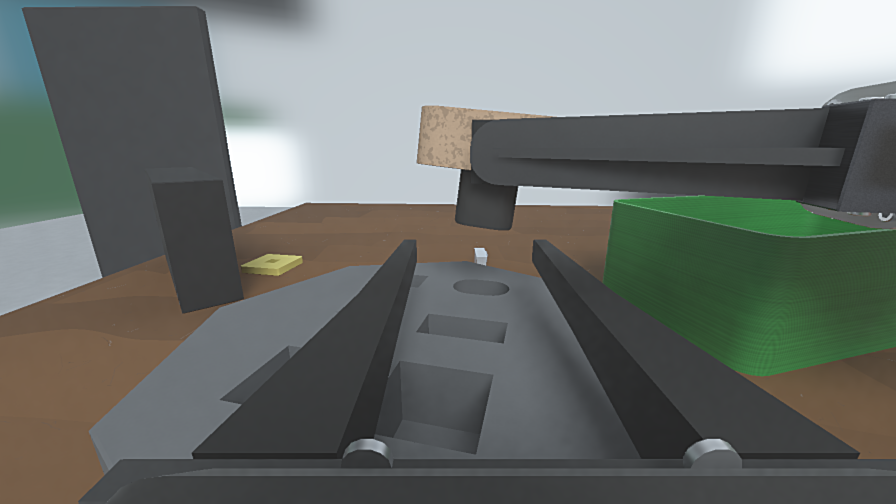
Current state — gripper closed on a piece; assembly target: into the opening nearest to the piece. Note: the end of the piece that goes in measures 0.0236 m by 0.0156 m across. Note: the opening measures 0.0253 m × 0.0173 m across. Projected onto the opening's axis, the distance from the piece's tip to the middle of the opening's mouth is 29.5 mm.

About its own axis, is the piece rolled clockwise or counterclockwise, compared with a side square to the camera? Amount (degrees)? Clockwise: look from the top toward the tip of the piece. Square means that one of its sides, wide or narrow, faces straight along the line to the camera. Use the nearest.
clockwise, 6°
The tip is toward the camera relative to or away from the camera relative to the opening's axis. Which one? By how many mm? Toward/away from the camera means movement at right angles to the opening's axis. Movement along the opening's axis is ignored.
toward, 6 mm
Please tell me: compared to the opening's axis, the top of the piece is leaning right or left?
right
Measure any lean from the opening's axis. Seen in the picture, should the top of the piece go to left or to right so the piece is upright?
left
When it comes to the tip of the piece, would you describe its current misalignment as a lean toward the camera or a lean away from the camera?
Toward
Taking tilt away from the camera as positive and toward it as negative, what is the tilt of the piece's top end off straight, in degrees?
+5°
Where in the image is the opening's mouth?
(480, 287)
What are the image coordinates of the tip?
(482, 225)
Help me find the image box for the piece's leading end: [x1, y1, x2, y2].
[455, 221, 509, 230]
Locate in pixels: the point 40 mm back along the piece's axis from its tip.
(497, 122)
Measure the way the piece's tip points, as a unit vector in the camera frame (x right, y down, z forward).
[-0.12, 0.97, 0.22]
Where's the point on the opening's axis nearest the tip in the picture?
(482, 222)
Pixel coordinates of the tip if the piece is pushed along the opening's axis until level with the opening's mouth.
(480, 292)
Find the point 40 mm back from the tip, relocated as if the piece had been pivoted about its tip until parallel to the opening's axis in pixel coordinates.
(485, 121)
